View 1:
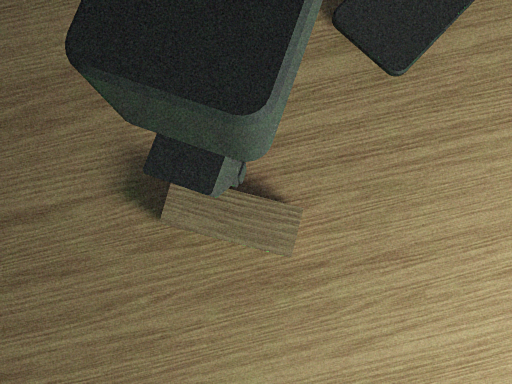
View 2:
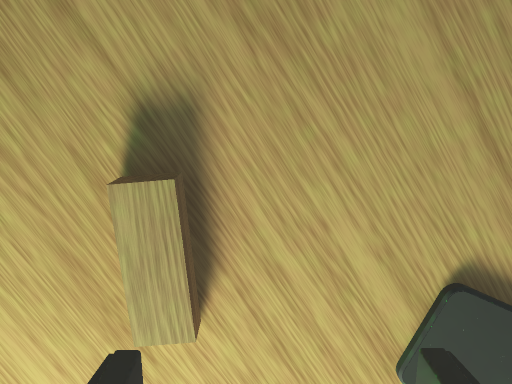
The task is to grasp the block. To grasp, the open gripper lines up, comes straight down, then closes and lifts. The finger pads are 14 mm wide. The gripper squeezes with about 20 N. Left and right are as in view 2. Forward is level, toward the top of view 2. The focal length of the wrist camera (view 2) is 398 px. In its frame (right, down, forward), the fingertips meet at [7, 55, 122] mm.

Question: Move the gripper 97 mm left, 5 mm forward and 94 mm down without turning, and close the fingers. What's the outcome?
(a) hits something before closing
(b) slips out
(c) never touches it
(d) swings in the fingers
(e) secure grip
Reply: a

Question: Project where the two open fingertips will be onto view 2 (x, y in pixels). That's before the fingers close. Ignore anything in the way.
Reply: [8, 248] and [165, 247]

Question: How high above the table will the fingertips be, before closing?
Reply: 10 mm
